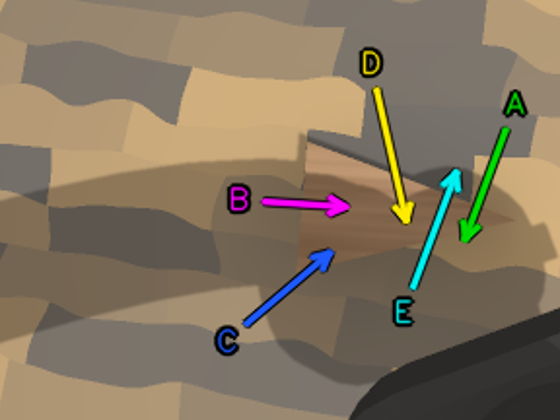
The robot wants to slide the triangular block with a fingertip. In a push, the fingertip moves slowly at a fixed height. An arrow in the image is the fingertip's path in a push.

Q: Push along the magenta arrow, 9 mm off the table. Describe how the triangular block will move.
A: It slides along with almost no turn.
